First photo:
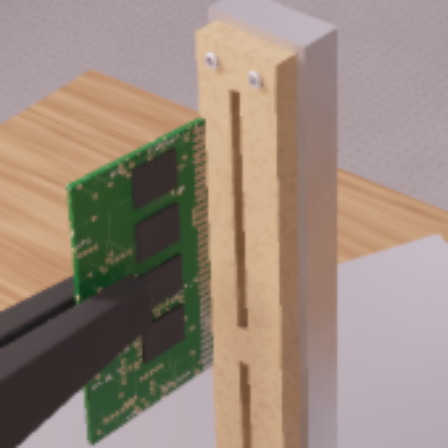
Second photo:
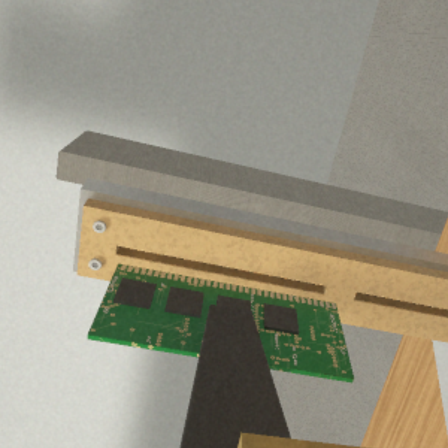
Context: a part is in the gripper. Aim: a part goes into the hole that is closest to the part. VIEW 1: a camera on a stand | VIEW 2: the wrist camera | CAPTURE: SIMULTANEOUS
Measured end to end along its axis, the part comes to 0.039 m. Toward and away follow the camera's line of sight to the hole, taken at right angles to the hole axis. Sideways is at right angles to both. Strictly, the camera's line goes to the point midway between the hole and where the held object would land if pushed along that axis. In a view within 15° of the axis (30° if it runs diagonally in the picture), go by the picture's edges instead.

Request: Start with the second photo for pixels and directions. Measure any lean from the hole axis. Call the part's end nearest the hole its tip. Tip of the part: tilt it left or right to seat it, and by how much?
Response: Left by 3°
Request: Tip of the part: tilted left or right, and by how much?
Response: Right by 3°
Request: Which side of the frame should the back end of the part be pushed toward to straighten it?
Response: Right
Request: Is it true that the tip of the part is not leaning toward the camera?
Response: No
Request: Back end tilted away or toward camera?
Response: away
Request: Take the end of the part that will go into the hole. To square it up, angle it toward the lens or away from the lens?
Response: Away from the lens
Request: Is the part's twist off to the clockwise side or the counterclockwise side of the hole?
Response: counterclockwise
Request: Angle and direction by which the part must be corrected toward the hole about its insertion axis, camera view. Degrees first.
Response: 2° clockwise
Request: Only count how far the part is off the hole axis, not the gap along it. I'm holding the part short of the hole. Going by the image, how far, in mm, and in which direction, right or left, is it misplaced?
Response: 1.4 mm, right
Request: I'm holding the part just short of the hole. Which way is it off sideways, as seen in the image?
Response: Right.
